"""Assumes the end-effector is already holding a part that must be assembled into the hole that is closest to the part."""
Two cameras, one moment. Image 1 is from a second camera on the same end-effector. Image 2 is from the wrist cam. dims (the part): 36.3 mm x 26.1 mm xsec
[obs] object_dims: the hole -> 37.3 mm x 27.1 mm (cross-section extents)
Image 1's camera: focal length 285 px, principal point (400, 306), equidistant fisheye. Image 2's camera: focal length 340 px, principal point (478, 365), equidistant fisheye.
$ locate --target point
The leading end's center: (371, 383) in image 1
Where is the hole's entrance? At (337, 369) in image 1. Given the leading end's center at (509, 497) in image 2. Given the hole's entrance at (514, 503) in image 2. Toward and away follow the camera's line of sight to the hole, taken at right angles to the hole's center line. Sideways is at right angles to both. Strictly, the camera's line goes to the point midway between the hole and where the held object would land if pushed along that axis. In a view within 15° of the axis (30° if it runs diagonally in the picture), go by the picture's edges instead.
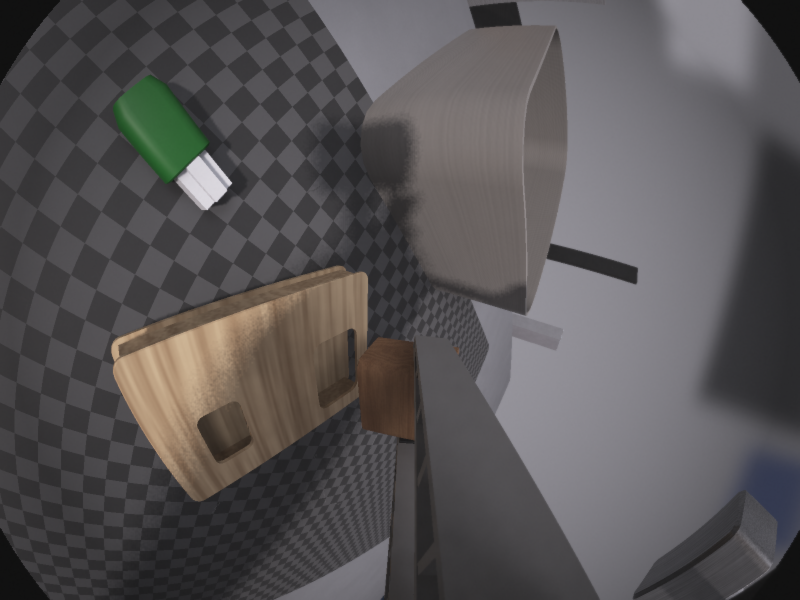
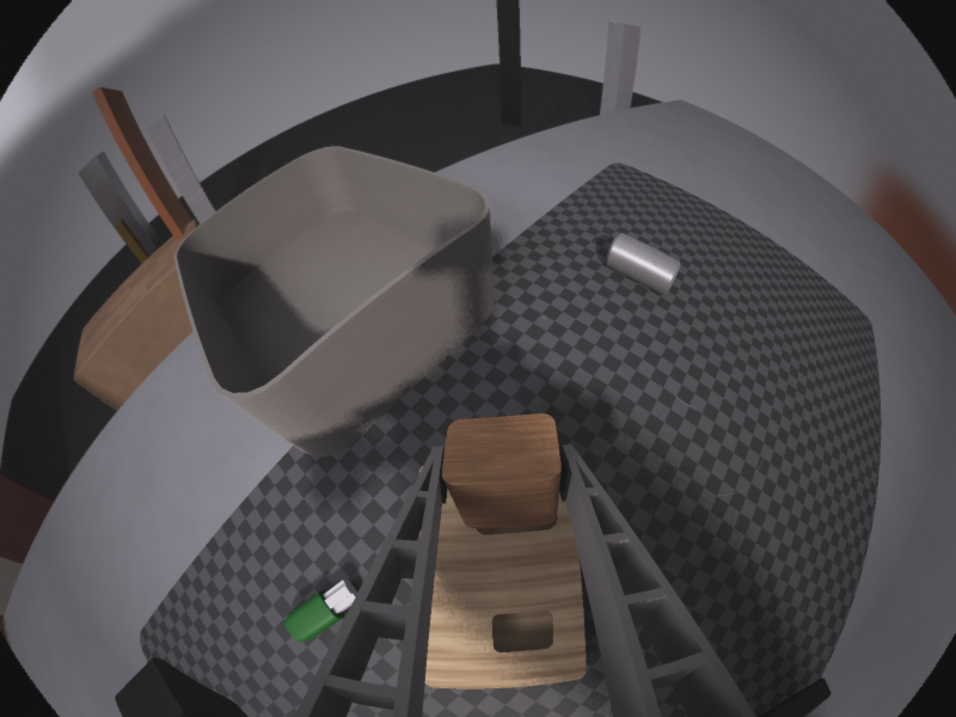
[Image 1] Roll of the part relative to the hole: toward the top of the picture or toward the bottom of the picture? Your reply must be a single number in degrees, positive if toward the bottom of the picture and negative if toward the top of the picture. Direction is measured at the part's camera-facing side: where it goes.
-3
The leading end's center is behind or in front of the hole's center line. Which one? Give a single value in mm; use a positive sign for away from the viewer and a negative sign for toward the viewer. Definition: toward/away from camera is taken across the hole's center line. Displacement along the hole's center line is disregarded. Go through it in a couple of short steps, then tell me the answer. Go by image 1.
Leading end at (371, 383), hole at (337, 369)
Gap along the axis ≈ 21.0 mm
Pushed straight in, it lands at (337, 364)
Its miss has a component of 2.9 px toward the viewer
Scale that way ≈ 1.29 px/mm
Offset = 2.9 / 1.29 = 2.2 mm
Answer: -2.2
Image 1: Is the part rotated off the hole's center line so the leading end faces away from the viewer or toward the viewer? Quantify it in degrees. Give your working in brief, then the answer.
Leading end at (371, 383)
10 mm back along its center line: (393, 387)
If it were straight, that would be at (389, 393)
The difference has a component of 1.7 px away from the viewer
At about 1.04 px/mm, that's 1.7 / 1.04 = 1.6 mm
Its rear end leans asin(1.6 / 10) = 9° that way, so its leading end points toward the viewer
Answer: 9° toward
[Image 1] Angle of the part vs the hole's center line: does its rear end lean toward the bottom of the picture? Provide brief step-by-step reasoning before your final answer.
Leading end at (371, 383)
10 mm back along its center line: (393, 387)
If it were straight, that would be at (389, 393)
The difference has a component of 6.8 px toward the top of the picture
At about 2.38 px/mm, that's 6.8 / 2.38 = 2.9 mm
Its rear end leans asin(2.9 / 10) = 17° that way, so its leading end points toward the bottom of the picture
Answer: No
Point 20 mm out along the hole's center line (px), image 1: (369, 387)
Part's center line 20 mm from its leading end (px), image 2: (504, 471)
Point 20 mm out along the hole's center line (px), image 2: (516, 496)
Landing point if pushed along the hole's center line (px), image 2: (508, 504)
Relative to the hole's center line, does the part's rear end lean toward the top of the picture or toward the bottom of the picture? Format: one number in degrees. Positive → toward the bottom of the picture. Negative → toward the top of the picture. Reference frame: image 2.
-18
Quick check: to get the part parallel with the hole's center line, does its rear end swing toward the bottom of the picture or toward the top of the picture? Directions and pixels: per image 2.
Down
